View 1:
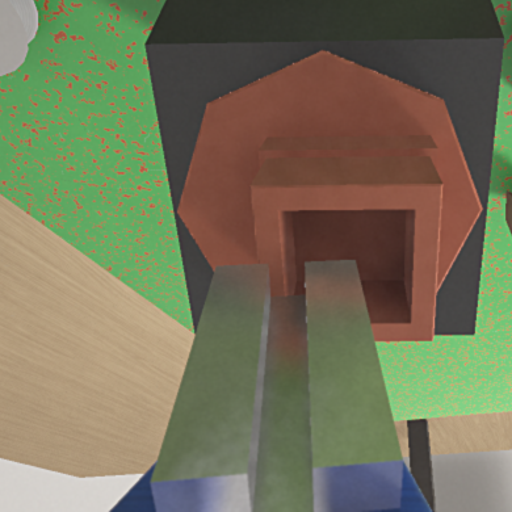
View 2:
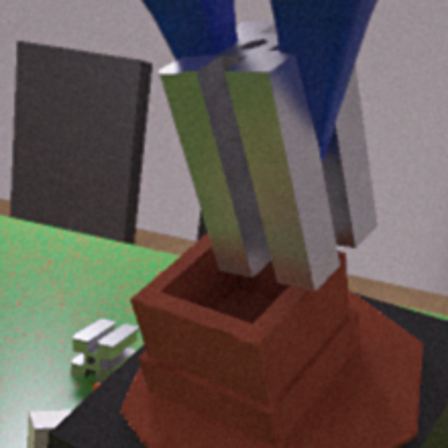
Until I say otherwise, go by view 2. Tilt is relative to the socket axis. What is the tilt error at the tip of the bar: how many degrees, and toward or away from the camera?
4° toward the camera

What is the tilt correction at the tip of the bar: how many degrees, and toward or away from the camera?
4° away from the camera

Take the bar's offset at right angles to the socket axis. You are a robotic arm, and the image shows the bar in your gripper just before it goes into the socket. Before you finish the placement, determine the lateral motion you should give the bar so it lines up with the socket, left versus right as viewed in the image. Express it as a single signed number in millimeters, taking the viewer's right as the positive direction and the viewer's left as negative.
-16 mm

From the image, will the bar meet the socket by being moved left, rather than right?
Yes

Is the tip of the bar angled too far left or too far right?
Too far right

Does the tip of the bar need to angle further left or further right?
Further left
